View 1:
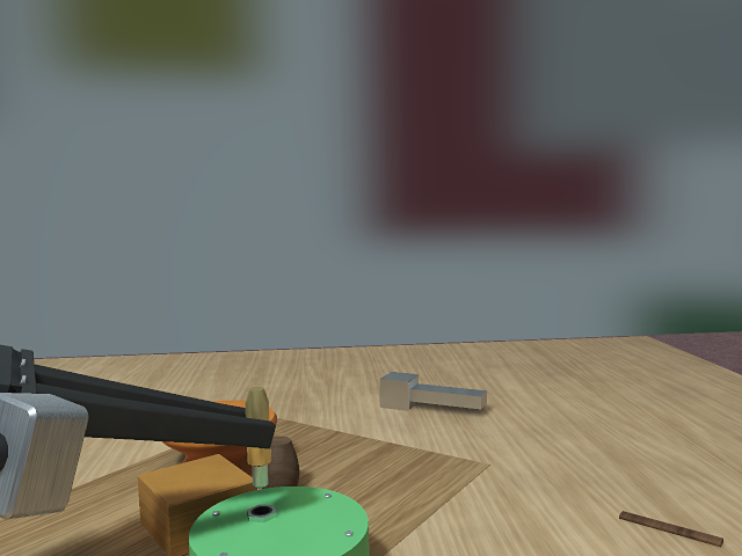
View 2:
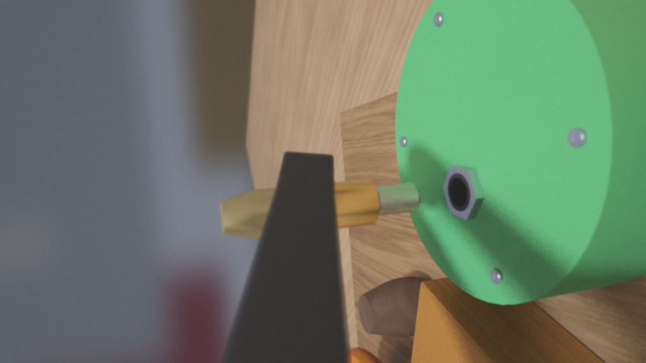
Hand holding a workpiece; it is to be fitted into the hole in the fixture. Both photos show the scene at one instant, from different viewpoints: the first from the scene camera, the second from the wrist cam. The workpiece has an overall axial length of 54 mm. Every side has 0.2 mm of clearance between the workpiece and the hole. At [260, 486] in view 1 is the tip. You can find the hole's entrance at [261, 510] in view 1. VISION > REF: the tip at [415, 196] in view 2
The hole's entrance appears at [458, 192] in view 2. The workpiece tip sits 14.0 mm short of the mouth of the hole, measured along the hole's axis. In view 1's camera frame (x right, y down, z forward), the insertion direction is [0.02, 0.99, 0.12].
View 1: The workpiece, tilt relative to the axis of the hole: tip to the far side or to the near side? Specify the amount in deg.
0 degrees

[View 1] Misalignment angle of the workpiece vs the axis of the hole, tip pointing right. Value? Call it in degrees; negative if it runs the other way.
0
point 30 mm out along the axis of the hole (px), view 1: [259, 457]
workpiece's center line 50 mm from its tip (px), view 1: [256, 395]
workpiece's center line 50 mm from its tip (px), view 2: [237, 216]
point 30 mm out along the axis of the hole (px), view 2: [363, 202]
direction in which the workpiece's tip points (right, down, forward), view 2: [0.95, -0.09, 0.29]
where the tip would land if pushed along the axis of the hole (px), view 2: [458, 191]
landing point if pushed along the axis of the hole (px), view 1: [261, 511]
